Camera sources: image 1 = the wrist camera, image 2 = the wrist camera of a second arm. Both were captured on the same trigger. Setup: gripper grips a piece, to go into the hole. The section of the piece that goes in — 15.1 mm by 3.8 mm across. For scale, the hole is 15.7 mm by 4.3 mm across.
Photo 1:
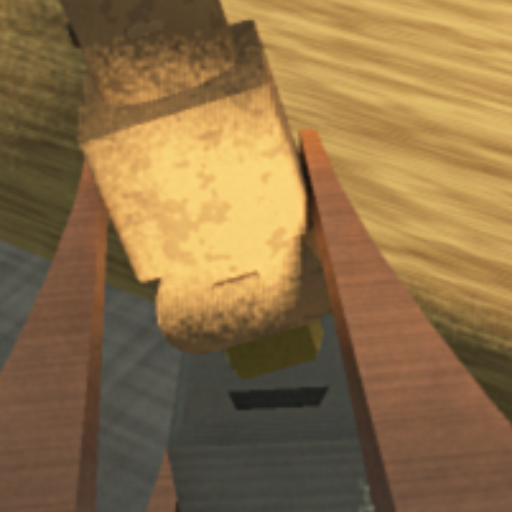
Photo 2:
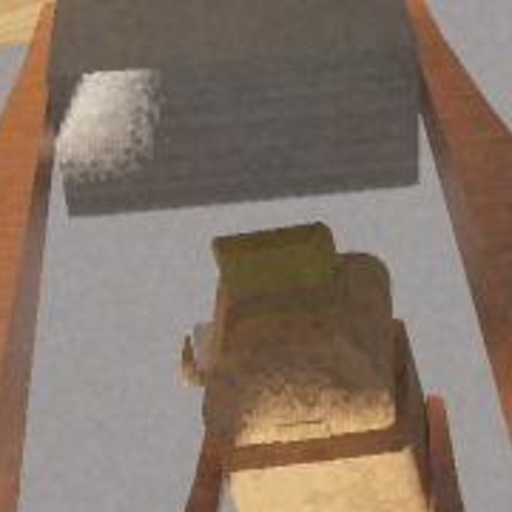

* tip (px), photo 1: (278, 362)
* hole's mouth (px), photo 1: (277, 398)
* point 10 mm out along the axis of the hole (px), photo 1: (270, 346)
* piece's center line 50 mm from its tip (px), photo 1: (166, 67)
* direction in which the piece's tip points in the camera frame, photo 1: [0.30, 0.84, 0.45]
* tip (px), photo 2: (266, 239)
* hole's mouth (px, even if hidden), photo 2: (270, 176)
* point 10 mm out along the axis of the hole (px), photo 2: (274, 240)
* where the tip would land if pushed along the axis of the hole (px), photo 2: (262, 185)
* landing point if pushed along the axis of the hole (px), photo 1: (284, 405)
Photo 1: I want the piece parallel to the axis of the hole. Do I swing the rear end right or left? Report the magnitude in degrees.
right, 11 degrees
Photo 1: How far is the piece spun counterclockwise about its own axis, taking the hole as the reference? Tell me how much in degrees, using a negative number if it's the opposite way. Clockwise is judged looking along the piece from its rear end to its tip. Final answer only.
7
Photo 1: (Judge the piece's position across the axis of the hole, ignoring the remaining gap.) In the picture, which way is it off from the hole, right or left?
right
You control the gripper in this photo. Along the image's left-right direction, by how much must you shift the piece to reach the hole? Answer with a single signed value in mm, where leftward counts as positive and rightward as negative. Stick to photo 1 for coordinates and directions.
+0.8 mm
